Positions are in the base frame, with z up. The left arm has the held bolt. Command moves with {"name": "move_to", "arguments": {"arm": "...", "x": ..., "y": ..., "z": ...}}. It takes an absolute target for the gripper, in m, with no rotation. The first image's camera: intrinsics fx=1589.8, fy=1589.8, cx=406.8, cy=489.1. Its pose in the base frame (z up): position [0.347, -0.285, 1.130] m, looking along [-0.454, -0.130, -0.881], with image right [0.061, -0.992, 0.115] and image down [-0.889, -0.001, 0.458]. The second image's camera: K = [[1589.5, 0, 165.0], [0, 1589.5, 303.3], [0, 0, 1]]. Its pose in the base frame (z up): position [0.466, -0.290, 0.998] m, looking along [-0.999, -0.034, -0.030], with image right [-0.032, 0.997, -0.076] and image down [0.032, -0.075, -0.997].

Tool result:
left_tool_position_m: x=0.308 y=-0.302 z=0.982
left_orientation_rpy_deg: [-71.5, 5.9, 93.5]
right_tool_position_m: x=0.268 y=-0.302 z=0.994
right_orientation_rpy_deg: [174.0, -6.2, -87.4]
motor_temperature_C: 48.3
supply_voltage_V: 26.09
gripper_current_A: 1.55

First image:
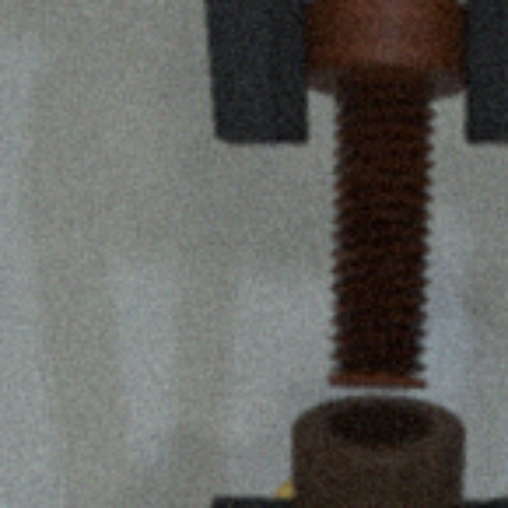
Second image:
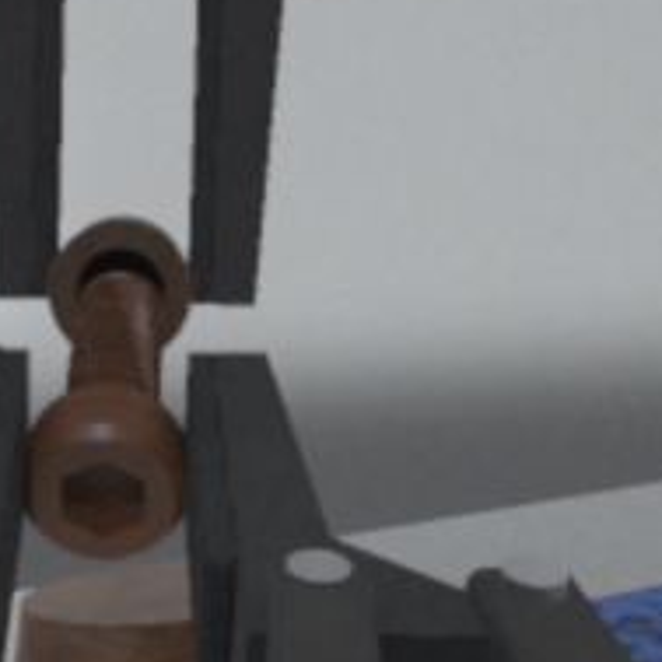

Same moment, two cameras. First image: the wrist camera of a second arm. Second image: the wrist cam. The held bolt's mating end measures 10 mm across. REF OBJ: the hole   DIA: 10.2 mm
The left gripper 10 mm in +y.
{"name": "move_to", "arguments": {"arm": "left", "x": 0.308, "y": -0.292, "z": 0.982}}
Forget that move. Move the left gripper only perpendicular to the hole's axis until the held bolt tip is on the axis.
{"name": "move_to", "arguments": {"arm": "left", "x": 0.308, "y": -0.302, "z": 0.984}}
